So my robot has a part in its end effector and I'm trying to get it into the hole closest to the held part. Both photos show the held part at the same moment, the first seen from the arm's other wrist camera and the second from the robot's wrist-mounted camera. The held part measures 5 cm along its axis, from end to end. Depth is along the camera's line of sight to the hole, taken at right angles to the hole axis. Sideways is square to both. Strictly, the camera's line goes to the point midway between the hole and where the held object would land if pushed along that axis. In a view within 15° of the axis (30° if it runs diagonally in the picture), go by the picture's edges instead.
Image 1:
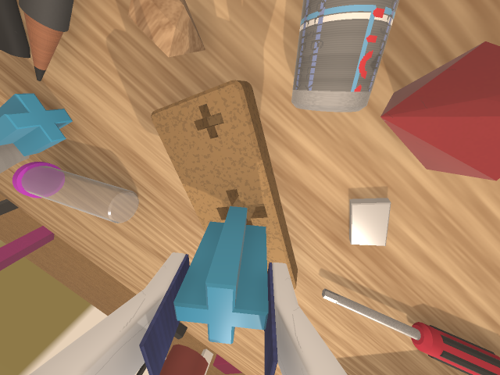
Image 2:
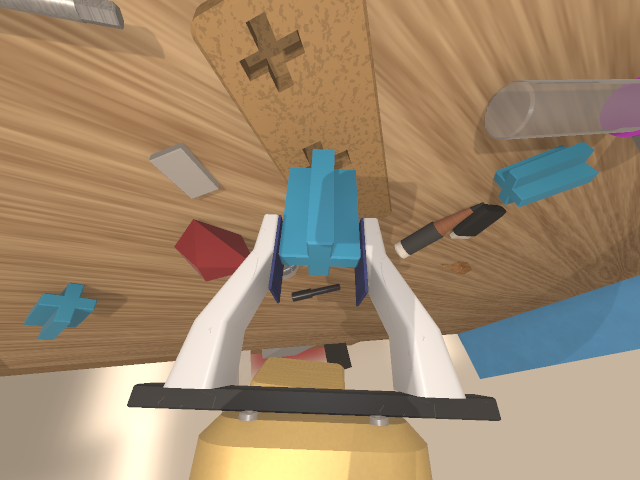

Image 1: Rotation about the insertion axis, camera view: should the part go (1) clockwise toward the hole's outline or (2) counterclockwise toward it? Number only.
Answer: 2

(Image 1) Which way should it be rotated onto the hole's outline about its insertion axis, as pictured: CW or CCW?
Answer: CCW

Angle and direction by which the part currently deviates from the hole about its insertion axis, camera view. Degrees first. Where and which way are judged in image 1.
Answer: 20° clockwise

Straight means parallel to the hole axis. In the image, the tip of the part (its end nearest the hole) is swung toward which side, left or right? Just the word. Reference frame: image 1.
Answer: left

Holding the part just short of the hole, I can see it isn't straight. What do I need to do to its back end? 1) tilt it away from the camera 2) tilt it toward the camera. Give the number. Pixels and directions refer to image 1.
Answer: 1

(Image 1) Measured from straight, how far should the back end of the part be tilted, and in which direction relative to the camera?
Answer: 10°, away from the camera

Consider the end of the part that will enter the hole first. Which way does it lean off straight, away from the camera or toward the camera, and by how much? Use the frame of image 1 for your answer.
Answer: Away from the camera, 10°

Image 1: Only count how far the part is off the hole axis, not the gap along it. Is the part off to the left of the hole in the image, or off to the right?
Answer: It's off to the right.

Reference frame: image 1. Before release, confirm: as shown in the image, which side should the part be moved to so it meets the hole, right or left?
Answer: Left

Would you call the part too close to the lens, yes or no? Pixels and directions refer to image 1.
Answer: No

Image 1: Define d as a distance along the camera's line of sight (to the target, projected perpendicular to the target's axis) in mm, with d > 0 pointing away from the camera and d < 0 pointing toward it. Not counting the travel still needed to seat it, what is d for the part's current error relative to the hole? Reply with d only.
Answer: 4.1

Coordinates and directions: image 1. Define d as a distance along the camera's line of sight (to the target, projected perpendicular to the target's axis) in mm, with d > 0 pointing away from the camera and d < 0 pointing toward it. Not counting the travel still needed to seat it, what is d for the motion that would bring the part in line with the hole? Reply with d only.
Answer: -4.1
